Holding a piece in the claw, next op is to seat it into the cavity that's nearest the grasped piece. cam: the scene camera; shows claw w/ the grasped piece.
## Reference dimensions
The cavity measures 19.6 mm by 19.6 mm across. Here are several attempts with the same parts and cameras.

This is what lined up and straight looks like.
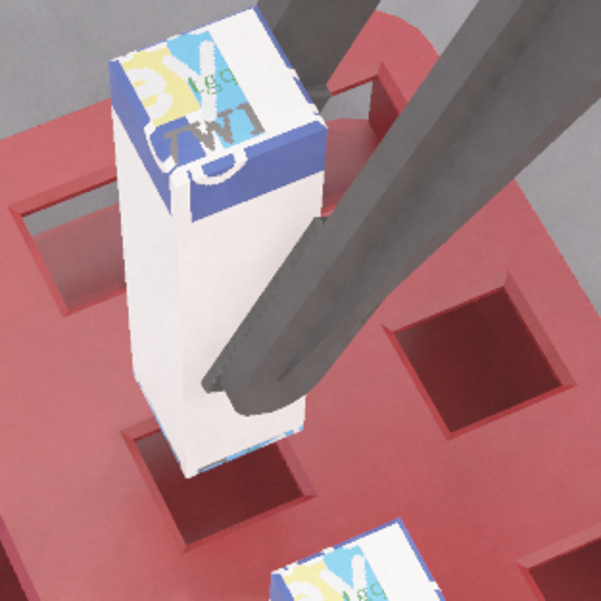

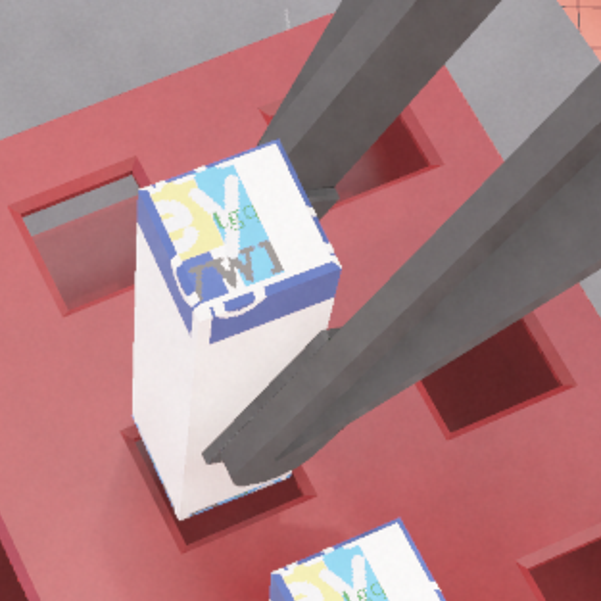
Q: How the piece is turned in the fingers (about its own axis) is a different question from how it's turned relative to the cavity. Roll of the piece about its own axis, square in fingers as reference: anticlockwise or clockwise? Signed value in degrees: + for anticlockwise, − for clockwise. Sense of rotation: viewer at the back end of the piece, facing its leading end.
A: 0
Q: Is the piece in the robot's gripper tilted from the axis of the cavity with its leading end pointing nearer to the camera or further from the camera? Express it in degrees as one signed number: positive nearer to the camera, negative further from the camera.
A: -6
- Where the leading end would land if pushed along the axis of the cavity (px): (210, 451)
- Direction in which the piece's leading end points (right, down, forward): [-0.05, 0.29, 0.96]

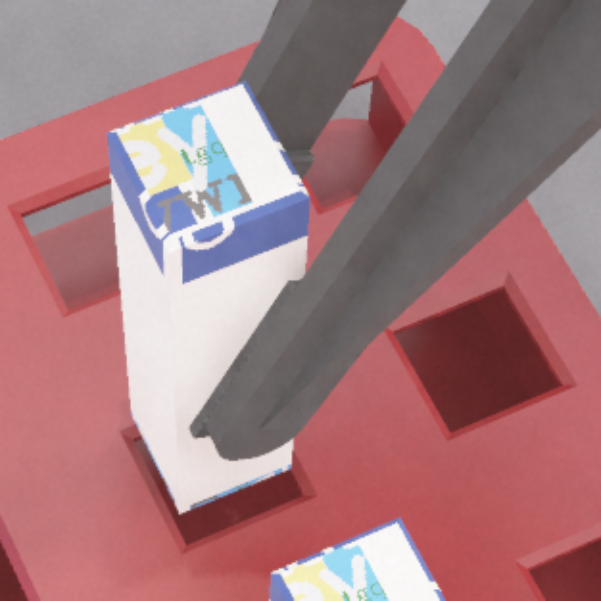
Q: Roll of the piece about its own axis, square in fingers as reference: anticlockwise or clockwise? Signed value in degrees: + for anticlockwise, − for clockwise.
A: 2
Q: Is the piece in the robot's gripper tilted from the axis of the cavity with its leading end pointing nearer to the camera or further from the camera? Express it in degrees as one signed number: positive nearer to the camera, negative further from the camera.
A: 0
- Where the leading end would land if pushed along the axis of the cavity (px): (210, 450)
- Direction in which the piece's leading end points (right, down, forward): [0.00, 0.39, 0.92]
